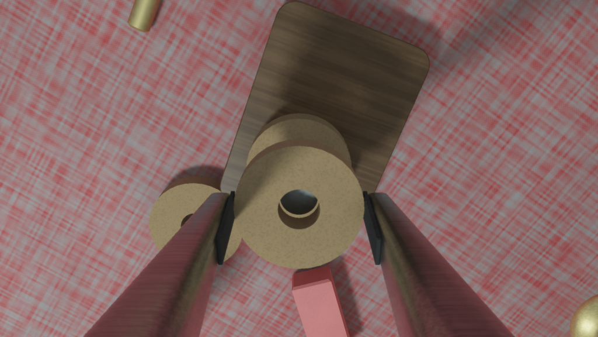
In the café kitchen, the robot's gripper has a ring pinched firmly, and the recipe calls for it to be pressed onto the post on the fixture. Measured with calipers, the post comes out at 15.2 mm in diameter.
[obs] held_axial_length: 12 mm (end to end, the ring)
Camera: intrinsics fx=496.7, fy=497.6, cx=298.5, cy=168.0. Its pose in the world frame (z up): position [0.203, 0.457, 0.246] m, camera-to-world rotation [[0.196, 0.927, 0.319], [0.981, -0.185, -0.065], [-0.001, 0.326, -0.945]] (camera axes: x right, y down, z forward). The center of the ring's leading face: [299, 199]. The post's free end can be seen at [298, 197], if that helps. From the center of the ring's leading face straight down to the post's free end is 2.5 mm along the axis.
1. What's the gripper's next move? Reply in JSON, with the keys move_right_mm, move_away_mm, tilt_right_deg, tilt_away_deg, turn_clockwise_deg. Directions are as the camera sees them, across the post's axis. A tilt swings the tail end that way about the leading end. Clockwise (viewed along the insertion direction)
{"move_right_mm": 0.0, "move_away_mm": 0.3, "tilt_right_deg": 0, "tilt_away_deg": 3, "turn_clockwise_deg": 0}
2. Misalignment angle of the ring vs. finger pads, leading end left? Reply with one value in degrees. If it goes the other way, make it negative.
-0.1
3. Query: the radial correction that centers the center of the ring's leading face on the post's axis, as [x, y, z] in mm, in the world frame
[0.3, -0.1, 0.0]
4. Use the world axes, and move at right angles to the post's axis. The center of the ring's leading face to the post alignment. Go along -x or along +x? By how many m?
+x, 0.0003 m
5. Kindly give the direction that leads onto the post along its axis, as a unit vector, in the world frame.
[0.00, 0.00, -1.00]
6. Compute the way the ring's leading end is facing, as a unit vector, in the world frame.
[0.05, -0.01, -1.00]
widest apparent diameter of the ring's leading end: 123 px
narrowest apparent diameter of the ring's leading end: 115 px
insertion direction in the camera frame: [0.00, -0.33, 0.95]
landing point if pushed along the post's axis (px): [299, 196]
